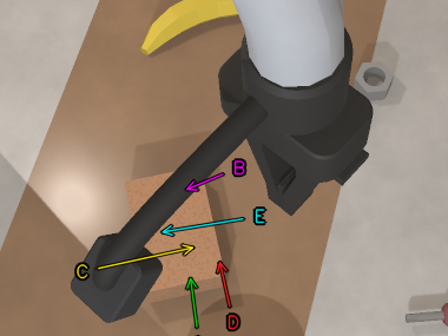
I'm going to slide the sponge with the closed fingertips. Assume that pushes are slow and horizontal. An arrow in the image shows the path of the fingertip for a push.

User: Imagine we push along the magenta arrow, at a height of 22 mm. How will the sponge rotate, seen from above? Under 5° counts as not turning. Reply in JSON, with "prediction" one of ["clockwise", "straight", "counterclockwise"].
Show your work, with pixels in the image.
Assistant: The push goes from (223, 174) to (187, 189).
In the image, it goes mostly left.
The center of mass is at (175, 233).
The push's line passes above the center of mass.
Pushing left, above the center of mass, turns it counterclockwise.
Answer: {"prediction": "counterclockwise"}
